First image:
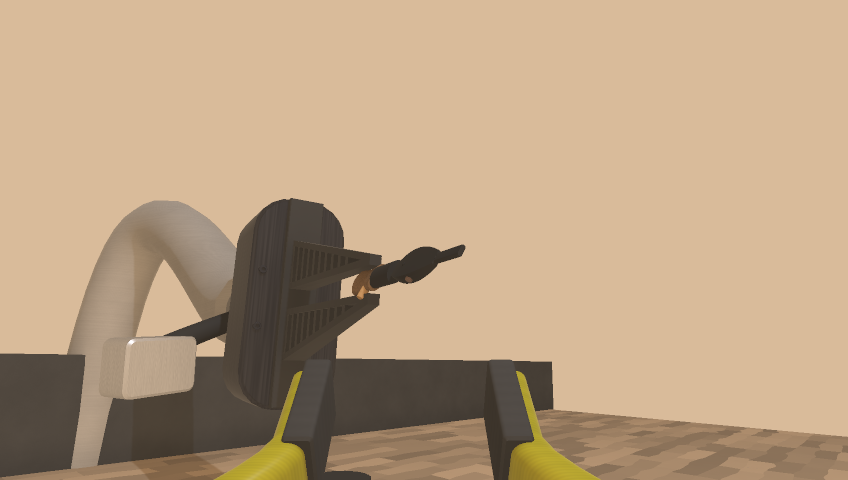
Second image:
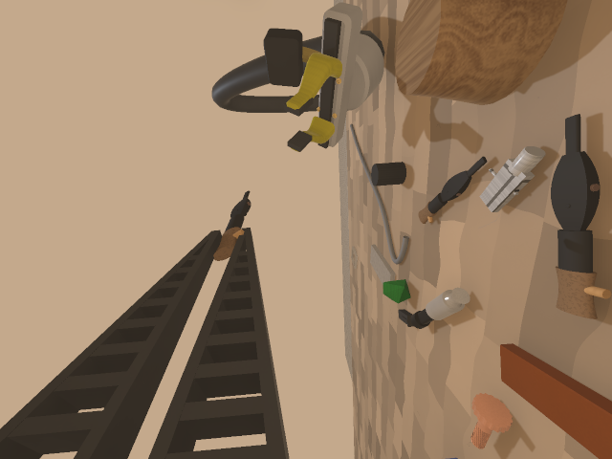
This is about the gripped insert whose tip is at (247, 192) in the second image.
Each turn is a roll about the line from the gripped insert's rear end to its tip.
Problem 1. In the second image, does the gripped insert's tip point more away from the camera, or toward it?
away

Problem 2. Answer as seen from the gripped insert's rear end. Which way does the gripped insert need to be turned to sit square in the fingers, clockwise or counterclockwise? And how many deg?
clockwise, 29°

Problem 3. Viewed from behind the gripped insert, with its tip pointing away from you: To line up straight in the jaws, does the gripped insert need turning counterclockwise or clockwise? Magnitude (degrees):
clockwise, 29°

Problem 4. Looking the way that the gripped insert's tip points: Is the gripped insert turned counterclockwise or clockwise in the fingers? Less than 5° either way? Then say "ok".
counterclockwise

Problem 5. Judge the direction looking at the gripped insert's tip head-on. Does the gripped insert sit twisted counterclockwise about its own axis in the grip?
no
